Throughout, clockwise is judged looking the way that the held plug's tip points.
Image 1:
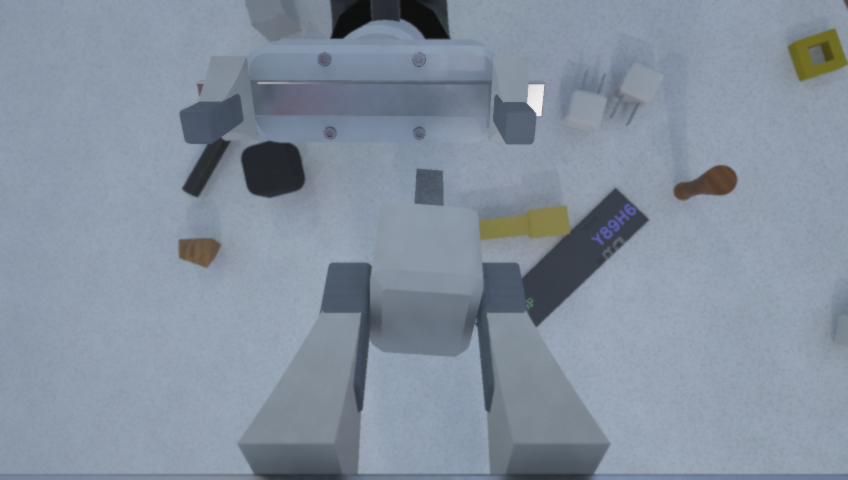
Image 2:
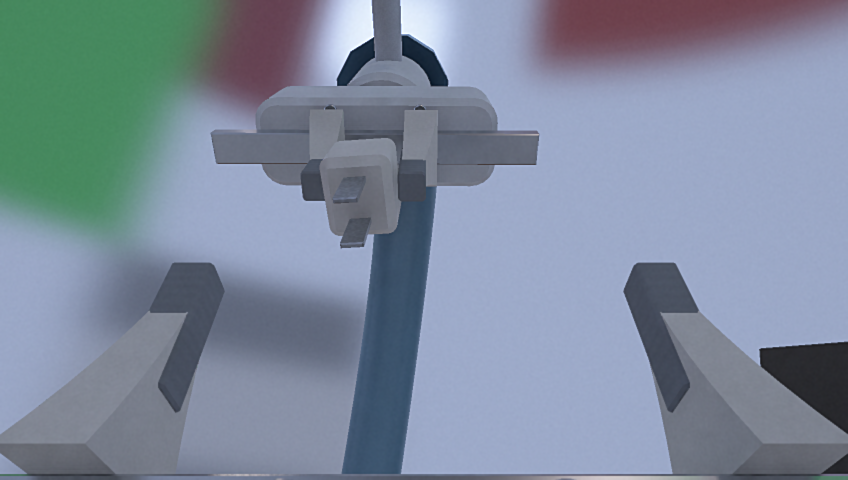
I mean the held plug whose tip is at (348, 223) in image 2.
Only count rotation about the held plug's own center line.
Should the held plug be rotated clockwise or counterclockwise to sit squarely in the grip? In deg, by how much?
Counterclockwise, 5°
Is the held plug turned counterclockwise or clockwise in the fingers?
Clockwise
